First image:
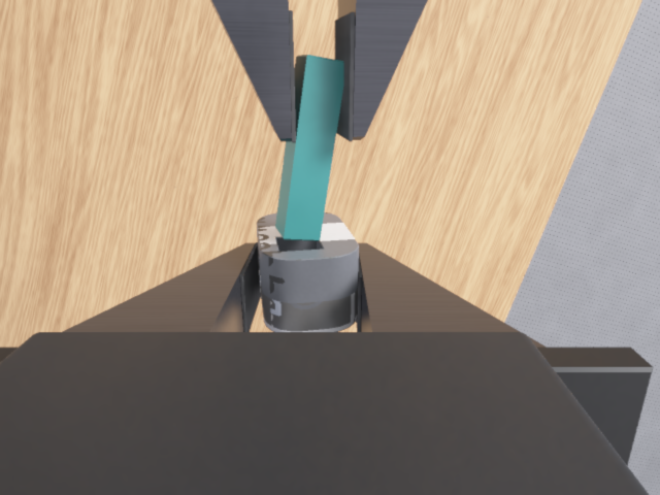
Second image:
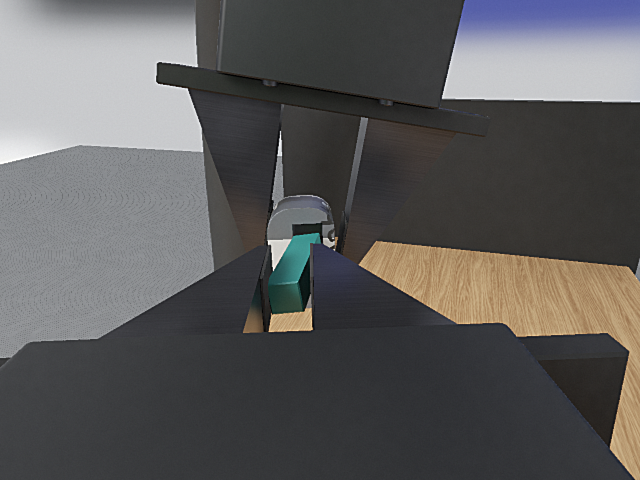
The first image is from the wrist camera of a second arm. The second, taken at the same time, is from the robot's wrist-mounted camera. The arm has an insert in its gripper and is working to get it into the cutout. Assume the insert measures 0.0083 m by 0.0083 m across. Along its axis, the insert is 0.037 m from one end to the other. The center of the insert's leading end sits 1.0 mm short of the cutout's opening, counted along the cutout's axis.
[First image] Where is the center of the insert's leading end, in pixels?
[296, 234]
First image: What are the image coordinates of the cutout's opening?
[298, 242]
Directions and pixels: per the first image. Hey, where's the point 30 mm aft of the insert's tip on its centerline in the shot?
[316, 96]
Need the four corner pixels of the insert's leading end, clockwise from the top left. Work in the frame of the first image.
[275, 228], [309, 230], [319, 241], [283, 240]
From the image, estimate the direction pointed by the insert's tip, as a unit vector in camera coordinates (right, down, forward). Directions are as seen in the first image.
[-0.15, 0.94, 0.30]
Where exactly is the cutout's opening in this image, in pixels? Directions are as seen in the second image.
[308, 238]
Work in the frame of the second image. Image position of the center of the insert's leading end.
[308, 246]
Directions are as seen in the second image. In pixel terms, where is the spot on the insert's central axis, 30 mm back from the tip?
[290, 286]
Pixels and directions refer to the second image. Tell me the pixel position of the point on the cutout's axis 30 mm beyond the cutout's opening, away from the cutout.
[307, 274]
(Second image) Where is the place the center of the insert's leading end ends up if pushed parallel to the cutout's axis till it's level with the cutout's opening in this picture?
[308, 245]
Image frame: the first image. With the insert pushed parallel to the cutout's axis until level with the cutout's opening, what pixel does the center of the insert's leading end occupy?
[297, 239]
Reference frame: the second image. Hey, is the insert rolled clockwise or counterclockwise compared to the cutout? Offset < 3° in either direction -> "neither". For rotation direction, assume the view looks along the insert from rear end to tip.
Counterclockwise
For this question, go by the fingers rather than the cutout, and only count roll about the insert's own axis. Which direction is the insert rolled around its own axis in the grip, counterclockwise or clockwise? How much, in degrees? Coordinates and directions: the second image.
Counterclockwise, 7.9°
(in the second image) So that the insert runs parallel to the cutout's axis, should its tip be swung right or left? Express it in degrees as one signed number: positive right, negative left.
-8.8
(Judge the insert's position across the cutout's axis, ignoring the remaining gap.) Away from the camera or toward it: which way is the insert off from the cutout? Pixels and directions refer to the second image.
away
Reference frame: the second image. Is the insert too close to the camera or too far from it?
Too far
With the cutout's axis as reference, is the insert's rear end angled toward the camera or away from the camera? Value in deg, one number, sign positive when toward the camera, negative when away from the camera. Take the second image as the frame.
-1.0
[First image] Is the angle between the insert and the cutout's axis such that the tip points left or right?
Left
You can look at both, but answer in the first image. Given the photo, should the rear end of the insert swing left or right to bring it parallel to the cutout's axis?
Left
